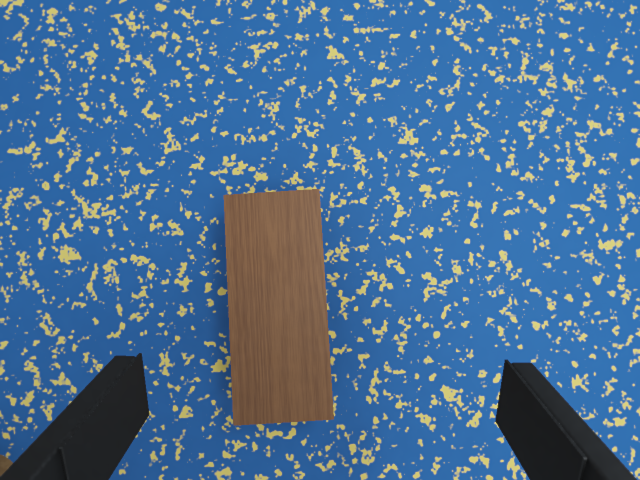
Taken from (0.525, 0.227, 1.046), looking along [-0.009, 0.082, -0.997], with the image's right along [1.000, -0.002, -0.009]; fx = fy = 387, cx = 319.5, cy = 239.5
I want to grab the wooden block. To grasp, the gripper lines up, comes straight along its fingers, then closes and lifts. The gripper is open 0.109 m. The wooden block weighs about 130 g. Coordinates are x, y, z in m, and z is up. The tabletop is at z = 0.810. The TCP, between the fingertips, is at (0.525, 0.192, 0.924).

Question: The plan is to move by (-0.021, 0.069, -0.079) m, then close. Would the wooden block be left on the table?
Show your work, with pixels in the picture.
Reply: Open fingertips: (179, 206) and (386, 208)
Their height above the table: 0.035 m
Way in: clear.
The fingers overlap it by 0.007 m from their tips.
Width at the pads: 0.050 m
Once gripped, the pads press on it head-on.
Weight: about 130 g
Center of mass: (281, 301)
The pads can hold that.
Answer: No.

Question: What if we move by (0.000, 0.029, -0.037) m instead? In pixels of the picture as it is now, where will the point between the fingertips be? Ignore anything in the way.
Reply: (322, 287)
